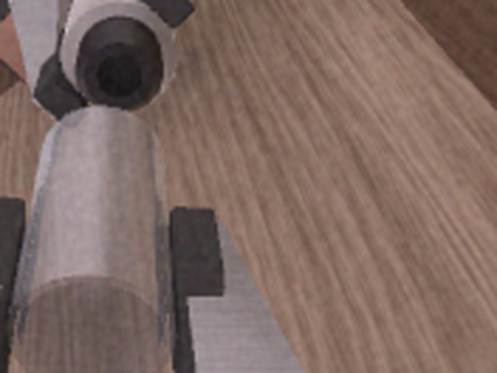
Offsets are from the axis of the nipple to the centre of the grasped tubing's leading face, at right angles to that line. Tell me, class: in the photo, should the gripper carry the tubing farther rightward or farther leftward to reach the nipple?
It should carry it farther rightward.
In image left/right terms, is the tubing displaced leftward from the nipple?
Yes
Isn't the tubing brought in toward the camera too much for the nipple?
No
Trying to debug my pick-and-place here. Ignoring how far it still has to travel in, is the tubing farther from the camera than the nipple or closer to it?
Farther
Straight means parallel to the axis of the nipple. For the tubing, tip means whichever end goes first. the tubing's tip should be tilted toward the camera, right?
no
